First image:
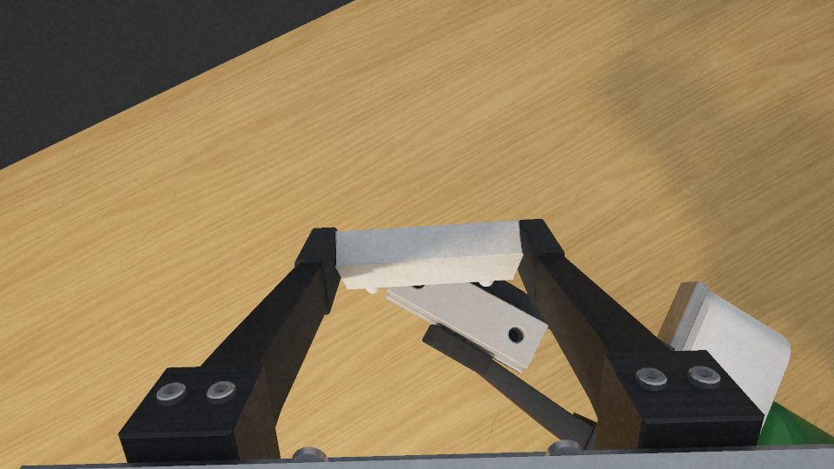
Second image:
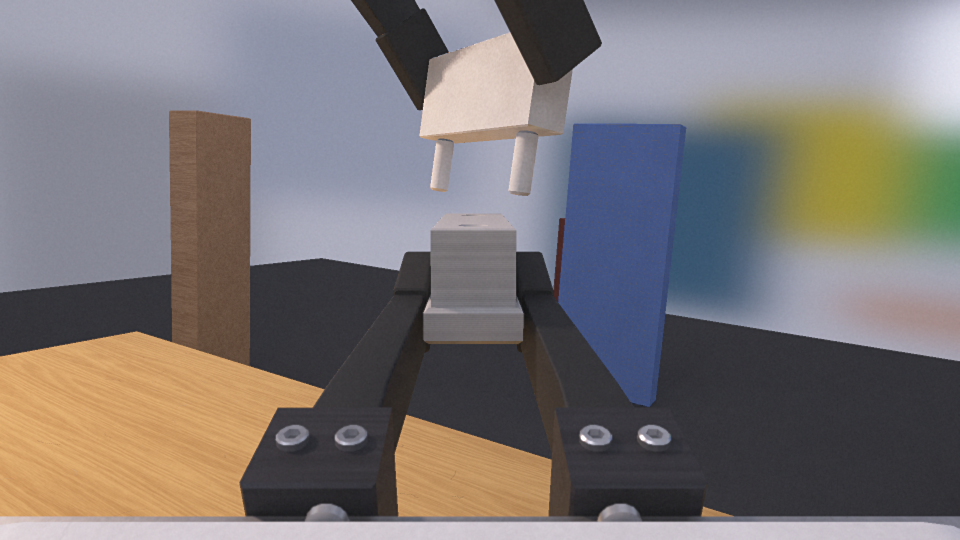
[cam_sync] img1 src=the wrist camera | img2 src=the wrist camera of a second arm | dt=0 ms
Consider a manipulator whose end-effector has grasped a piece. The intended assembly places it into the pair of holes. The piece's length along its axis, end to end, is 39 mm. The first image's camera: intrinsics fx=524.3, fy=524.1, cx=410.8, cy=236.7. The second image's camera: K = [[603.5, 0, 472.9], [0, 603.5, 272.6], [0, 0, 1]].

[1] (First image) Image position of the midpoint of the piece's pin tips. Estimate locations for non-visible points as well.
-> (429, 283)
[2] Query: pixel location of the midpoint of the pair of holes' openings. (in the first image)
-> (466, 307)
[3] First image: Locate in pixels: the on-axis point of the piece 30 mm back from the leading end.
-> (428, 253)
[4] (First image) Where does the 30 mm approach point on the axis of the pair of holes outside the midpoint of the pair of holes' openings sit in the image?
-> (471, 297)
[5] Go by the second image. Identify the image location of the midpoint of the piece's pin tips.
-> (474, 192)
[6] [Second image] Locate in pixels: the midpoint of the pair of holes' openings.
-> (473, 219)
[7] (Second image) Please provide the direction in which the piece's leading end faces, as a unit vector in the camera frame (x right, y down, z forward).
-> [-0.14, 0.99, 0.07]
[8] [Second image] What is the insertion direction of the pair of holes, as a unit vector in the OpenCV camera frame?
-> [0.00, 0.99, 0.15]
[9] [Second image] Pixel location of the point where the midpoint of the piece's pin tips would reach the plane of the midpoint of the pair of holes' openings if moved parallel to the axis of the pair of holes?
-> (474, 216)
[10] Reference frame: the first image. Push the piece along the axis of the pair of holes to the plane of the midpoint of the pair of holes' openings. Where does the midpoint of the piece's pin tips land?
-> (429, 285)
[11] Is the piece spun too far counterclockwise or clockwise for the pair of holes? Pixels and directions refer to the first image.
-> Counterclockwise
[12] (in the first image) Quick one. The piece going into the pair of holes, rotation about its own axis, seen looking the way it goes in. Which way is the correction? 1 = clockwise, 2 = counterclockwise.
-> 1
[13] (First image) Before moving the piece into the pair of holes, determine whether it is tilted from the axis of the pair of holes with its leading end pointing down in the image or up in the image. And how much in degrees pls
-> down, 9°
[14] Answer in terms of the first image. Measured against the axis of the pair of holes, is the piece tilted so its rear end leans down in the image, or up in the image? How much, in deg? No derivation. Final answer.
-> up, 9°
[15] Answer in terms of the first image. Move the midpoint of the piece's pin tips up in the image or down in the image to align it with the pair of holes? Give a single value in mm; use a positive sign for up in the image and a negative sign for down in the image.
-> -8.0
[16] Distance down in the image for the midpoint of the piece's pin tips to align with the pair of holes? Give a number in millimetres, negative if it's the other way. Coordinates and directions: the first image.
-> 8.0
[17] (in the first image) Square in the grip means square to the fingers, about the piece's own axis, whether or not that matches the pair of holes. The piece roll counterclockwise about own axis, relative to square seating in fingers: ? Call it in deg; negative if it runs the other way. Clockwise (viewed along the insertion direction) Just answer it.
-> 1
